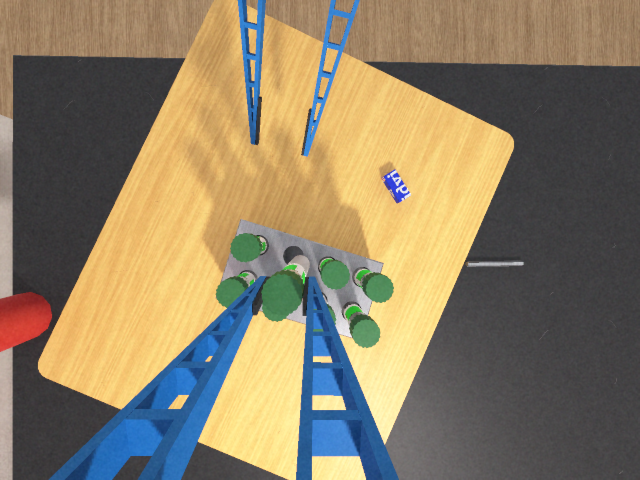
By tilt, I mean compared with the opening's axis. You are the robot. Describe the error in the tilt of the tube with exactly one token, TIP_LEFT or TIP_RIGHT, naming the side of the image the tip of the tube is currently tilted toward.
TIP_RIGHT
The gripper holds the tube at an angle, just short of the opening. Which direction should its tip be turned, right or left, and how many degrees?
Left, 4 degrees
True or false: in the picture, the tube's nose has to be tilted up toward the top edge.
False
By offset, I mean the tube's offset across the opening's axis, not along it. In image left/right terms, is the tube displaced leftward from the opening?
No
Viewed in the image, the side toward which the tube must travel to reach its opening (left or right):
Left
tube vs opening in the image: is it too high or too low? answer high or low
low
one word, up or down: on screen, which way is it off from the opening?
down
